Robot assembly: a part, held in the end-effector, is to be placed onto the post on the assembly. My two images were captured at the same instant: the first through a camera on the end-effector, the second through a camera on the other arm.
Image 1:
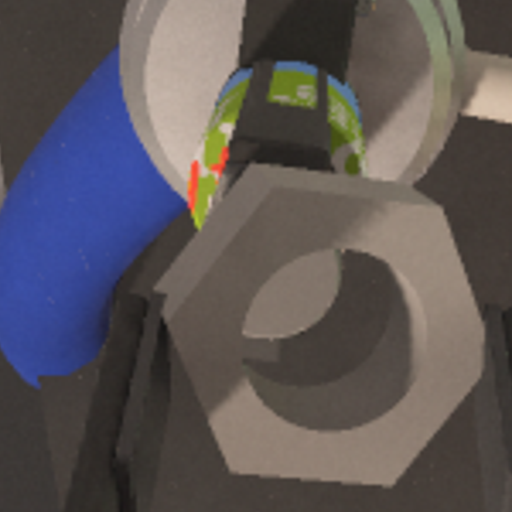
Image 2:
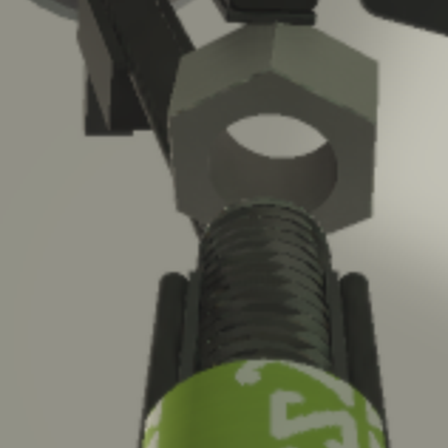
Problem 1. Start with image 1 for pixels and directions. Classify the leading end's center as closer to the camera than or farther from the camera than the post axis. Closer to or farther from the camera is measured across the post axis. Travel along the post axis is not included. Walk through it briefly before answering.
Image 1: leading end at [307, 304], post at [268, 270]
Image 2: leading end at [272, 169], post at [263, 252]
Let g be the gap along the axis, d the offset away from image 1's camera, and s the offset to the right in image 1
s ≈ 4.2 mm
In image 1 it looks 2.7 mm out along the axis: 0.27 g + 0.96 d - 0.05 s = 2.7
In image 2 it looks 10.4 mm out along the axis: 0.51 g + 0.05 d + 0.86 s = 10.4
Solving: g = 13.4 mm, d = -0.7 mm
Answer: Closer
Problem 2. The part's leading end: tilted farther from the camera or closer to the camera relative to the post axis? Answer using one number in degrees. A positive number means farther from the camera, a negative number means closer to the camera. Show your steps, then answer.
Leading end at [307, 304]
10 mm back along its center line: [327, 331]
If it were straight, that would be at [306, 337]
The difference has a component of 7.3 px closer to the camera
At about 10.63 px/mm, that's 7.3 / 10.63 = 0.7 mm
Its back end leans asin(0.7 / 10) = 4° that way, so its leading end points farther from the camera
Answer: +4
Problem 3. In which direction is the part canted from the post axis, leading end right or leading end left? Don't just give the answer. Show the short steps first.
Leading end at [307, 304]
10 mm back along its center line: [327, 331]
If it were straight, that would be at [306, 337]
The difference has a component of 20.6 px right
At about 11.19 px/mm, that's 20.6 / 11.19 = 1.8 mm
Its back end leans asin(1.8 / 10) = 10° that way, so its leading end points left
Answer: Left
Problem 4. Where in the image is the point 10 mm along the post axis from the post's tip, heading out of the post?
[264, 298]
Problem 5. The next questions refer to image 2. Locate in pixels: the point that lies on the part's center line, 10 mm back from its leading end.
[278, 123]
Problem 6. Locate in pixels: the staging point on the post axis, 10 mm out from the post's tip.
[263, 211]
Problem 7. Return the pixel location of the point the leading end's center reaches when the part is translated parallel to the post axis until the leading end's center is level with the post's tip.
[273, 222]
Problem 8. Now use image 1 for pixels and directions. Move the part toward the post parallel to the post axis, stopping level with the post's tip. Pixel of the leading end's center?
[308, 266]
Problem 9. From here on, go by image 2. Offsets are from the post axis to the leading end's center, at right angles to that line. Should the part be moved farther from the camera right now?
Yes
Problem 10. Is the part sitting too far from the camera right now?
No
